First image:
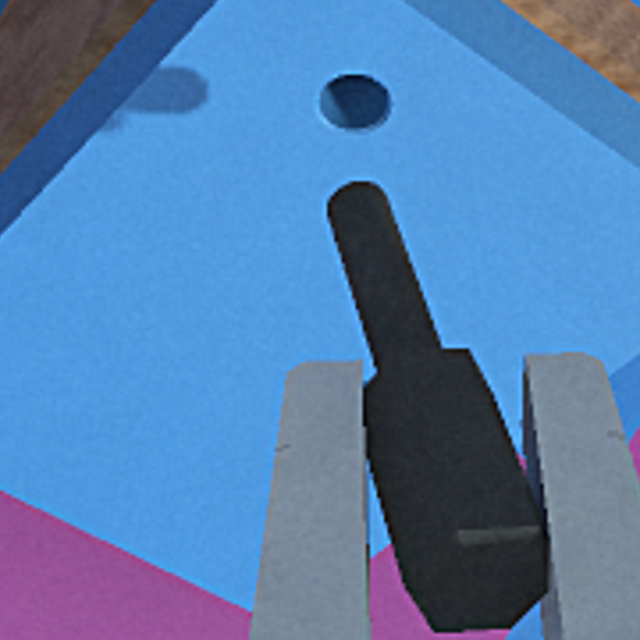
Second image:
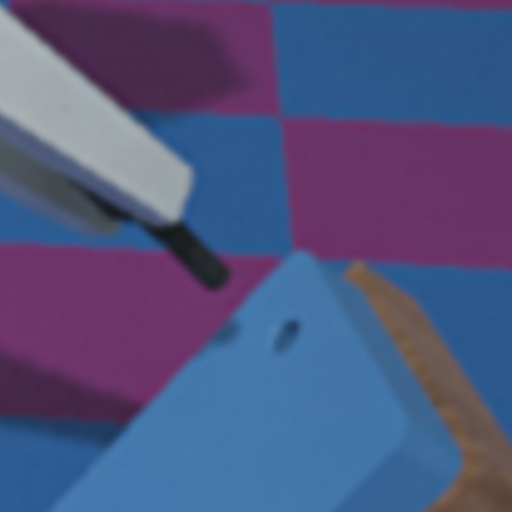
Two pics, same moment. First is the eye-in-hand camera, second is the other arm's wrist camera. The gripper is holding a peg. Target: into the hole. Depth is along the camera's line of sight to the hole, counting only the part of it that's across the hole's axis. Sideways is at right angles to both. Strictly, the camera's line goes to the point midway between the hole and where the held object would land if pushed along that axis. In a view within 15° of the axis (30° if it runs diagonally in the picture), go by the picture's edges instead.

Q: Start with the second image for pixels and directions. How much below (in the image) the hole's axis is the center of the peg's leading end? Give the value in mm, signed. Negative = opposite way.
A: -1
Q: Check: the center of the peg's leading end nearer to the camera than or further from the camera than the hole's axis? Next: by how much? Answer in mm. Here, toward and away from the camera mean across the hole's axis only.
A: further, 1 mm
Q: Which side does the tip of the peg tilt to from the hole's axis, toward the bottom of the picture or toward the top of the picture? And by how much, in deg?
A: down, 8°
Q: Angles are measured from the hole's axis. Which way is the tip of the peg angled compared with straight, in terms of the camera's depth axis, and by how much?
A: Away from the camera, 8°
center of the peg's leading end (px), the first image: [356, 204]
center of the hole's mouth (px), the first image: [353, 104]
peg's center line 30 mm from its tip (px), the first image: [473, 547]
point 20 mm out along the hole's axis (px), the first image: [357, 298]
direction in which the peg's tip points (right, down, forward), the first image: [-0.20, -0.58, 0.79]
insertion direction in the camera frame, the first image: [-0.01, -0.64, 0.76]
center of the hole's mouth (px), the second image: [284, 335]
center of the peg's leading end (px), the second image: [219, 279]
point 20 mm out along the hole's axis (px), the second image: [174, 263]
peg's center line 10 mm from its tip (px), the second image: [175, 236]
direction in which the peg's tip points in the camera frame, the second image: [0.68, 0.53, 0.50]
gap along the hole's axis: 13 mm
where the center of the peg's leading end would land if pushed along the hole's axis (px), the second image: [288, 325]
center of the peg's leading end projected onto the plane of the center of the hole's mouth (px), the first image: [354, 87]
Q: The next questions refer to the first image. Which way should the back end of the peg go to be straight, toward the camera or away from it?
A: Away from the camera, by 4°.
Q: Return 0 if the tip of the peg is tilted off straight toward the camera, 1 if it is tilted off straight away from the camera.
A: 1
